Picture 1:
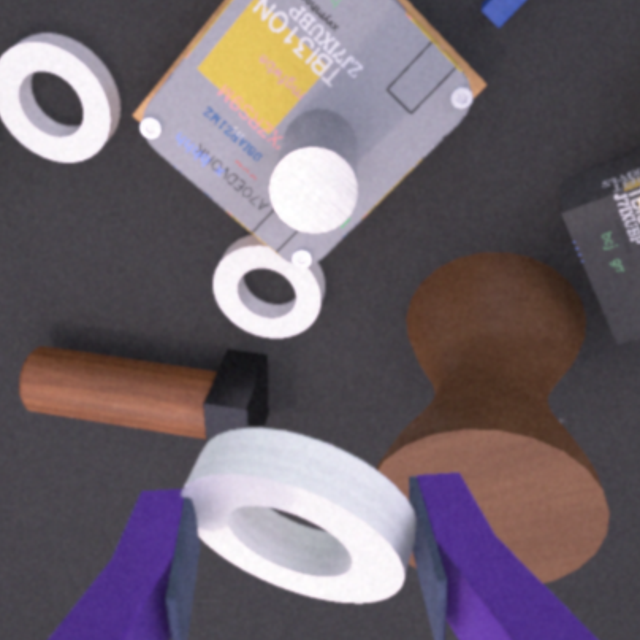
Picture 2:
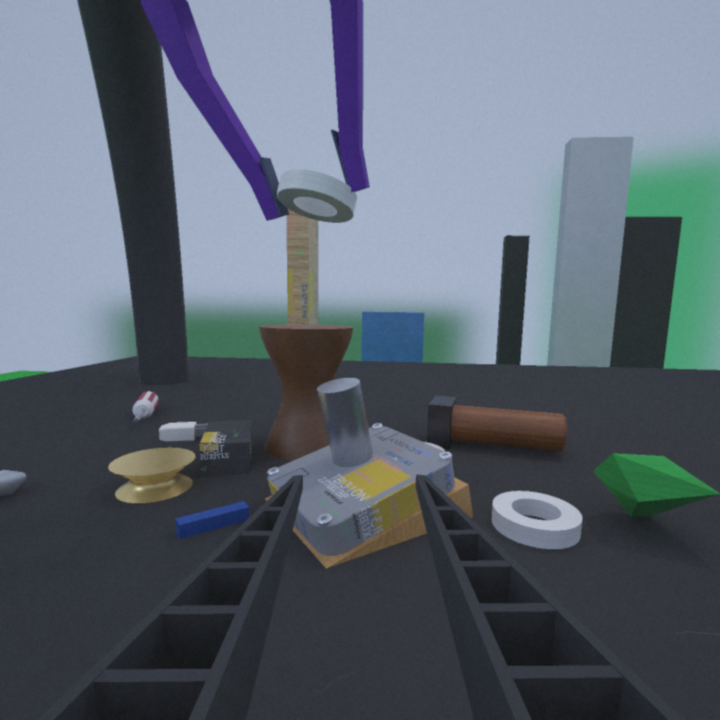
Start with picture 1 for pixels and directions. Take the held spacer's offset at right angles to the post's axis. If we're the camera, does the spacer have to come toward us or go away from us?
toward us

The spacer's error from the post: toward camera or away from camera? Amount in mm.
Away from camera, 28.9 mm.

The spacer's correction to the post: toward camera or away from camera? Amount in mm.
Toward camera, 28.9 mm.

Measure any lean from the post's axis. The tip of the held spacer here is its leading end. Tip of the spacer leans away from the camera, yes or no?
No

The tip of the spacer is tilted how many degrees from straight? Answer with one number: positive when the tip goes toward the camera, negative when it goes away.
+23°

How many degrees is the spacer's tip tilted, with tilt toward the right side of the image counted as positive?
15°

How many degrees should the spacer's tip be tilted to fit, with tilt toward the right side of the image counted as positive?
-15°

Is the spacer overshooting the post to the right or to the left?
right

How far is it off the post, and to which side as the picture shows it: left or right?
5.8 mm to the right
